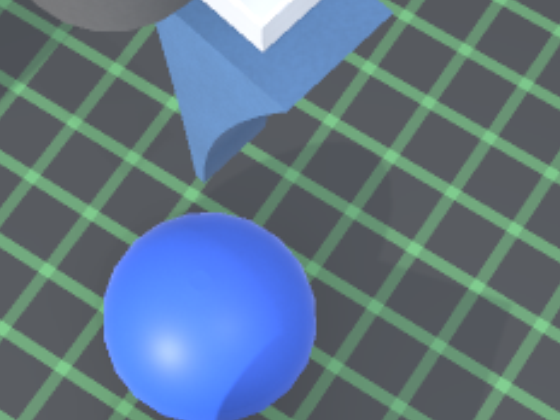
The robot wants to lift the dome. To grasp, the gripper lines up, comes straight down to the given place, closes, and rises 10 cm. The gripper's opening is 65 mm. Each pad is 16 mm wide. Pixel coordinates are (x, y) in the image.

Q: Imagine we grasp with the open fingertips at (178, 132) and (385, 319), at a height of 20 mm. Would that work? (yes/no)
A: no
